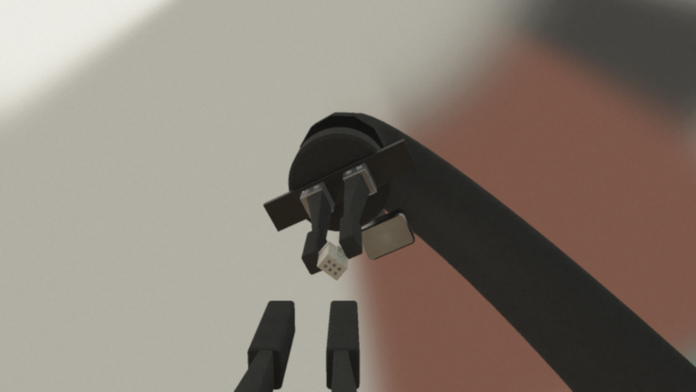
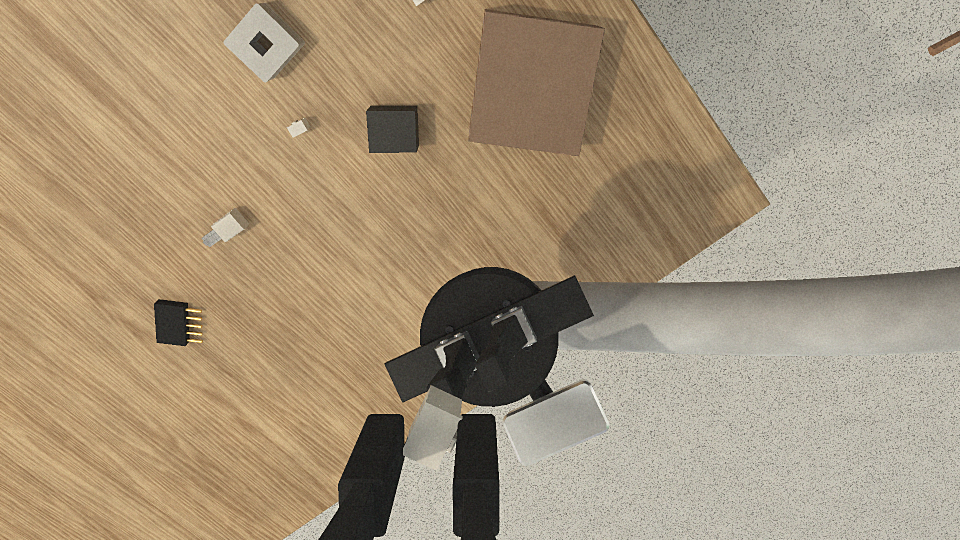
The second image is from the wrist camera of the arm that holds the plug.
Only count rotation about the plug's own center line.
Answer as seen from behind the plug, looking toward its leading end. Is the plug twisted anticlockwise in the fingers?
No
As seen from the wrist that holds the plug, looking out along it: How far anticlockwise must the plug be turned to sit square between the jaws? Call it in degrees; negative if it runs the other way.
25.8
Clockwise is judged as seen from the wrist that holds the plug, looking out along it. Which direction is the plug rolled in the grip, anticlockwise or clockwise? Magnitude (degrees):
Clockwise, 25.8 degrees
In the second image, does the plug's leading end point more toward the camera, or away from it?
Away
